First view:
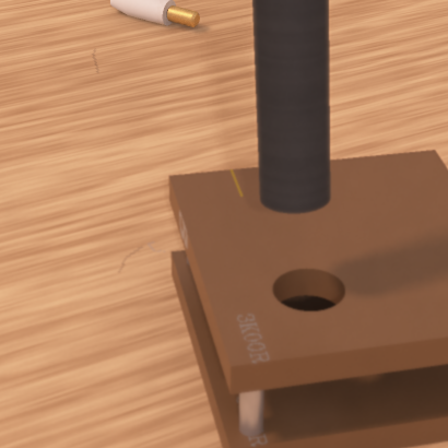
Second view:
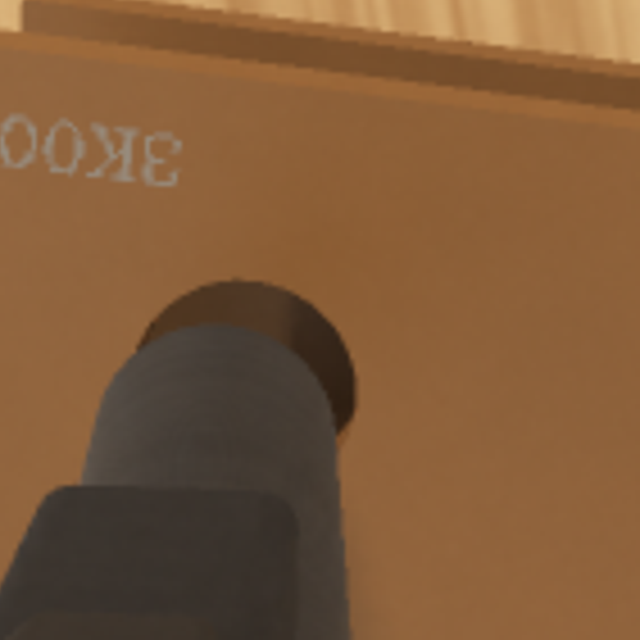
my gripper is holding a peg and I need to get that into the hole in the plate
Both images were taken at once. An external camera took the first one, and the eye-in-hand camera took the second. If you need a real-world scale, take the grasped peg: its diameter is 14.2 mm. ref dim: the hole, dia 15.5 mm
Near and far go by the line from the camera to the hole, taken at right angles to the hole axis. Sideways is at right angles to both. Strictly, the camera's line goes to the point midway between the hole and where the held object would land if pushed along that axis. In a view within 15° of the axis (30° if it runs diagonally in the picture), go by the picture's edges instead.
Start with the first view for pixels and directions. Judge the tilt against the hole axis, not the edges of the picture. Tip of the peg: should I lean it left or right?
Left.
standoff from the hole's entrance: 22.7 mm
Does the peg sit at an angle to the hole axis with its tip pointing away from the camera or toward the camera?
toward
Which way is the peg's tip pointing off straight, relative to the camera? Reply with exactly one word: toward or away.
toward
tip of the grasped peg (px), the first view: (295, 197)
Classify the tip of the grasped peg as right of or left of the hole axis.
left
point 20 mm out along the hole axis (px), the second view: (200, 481)
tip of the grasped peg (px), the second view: (215, 441)
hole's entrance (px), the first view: (309, 289)
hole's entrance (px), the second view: (243, 391)
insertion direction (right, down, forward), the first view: [-0.05, 0.82, 0.57]
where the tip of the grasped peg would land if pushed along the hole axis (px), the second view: (262, 343)
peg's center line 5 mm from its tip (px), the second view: (213, 465)
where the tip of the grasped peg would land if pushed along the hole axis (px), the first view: (291, 288)
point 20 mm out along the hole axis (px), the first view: (312, 209)
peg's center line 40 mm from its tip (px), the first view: (290, 4)
